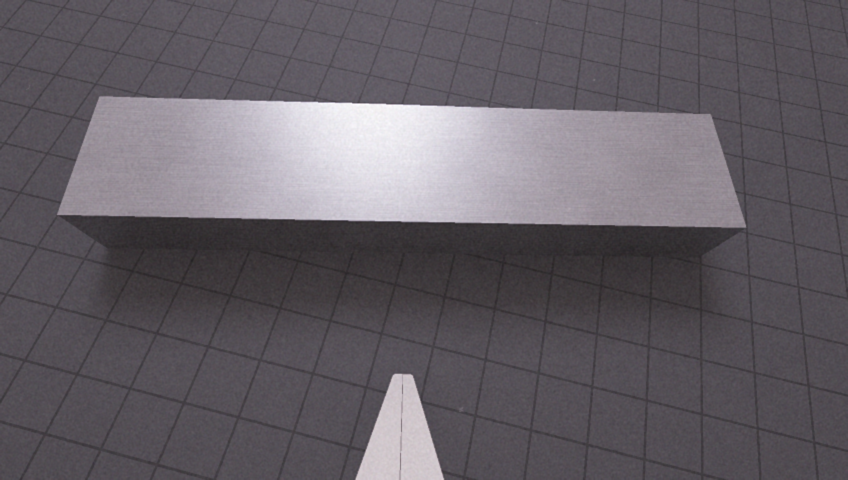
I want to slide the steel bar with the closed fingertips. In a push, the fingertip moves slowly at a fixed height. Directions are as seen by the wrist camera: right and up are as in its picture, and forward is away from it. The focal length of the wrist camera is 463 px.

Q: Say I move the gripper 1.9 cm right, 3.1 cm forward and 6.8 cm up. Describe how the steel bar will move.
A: It slides, and turns counterclockwise by about 20° (seen from above).

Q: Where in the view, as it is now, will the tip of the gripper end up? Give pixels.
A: (460, 158)

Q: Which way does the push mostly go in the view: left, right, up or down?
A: up

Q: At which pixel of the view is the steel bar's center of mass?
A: (412, 180)

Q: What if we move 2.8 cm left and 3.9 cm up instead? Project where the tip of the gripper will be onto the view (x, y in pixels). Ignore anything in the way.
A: (302, 242)

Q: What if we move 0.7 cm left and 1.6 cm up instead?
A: (379, 324)
